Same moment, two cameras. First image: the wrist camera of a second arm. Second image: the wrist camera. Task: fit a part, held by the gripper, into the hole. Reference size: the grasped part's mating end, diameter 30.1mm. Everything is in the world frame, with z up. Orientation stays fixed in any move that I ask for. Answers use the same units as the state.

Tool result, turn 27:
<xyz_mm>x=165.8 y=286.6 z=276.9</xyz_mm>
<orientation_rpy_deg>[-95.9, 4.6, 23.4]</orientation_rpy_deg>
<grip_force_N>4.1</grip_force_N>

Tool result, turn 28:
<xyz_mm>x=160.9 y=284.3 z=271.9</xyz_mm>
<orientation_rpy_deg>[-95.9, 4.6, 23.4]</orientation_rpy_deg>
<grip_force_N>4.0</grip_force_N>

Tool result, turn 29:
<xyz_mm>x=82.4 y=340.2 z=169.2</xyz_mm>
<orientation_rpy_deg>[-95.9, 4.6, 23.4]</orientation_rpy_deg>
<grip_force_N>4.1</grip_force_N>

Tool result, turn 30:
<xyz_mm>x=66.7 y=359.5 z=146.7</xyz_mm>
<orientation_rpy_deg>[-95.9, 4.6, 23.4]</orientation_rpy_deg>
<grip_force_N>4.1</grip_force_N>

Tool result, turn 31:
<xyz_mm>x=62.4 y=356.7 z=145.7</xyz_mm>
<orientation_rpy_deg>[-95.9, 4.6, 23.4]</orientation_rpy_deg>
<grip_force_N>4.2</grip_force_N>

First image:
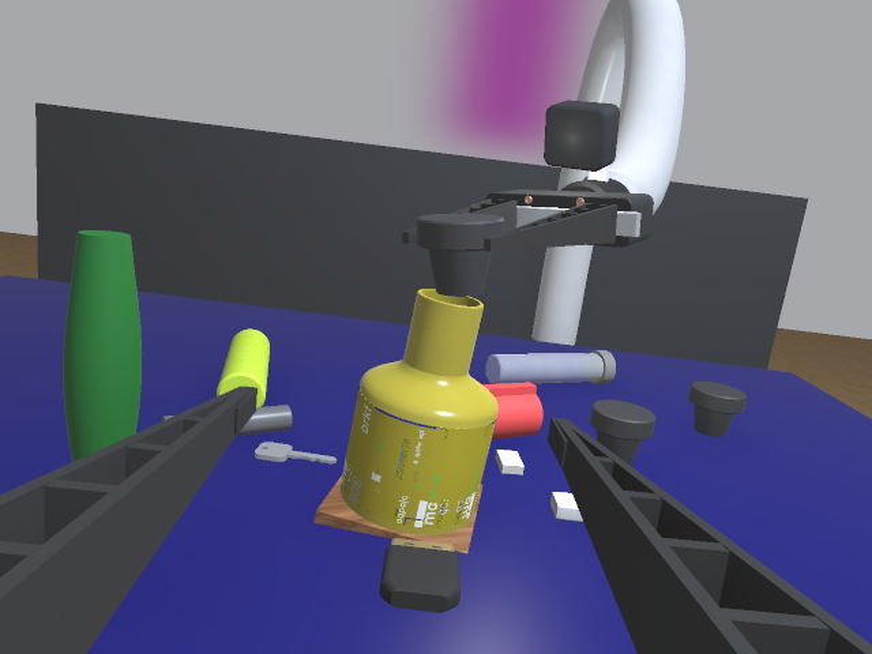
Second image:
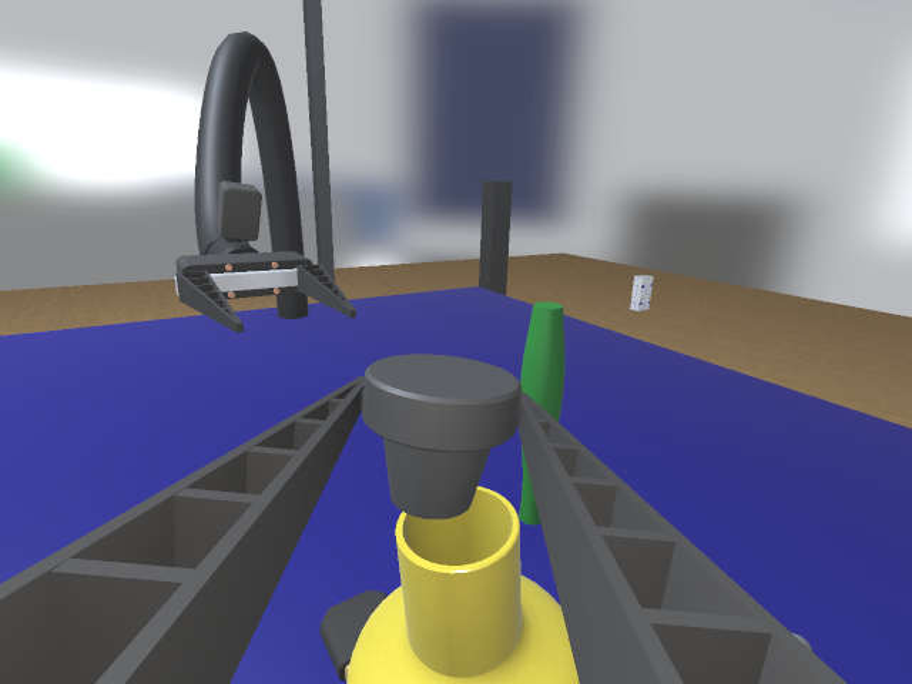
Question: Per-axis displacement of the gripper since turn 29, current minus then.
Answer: x=-20.0 y=16.5 z=-23.5
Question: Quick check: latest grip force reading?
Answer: 4.2 N
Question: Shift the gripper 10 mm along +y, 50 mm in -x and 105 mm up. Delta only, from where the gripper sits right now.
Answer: x=-50.0 y=10.0 z=105.0
